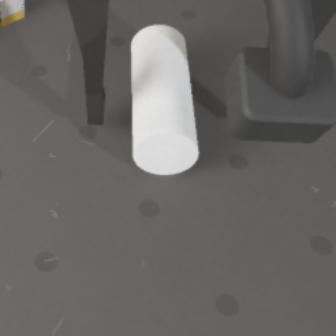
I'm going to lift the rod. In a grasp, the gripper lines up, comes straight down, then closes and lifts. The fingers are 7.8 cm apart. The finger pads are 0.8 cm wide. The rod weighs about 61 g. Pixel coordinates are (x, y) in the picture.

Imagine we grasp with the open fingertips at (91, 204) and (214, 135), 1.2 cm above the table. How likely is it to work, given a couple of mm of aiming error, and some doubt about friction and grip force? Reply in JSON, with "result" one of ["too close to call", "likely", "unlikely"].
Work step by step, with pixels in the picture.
Way in: clear.
The fingers overlap it by 2.0 cm from their tips.
They only catch its edge, so the first finger pushes it aside.
Answer: {"result": "unlikely"}
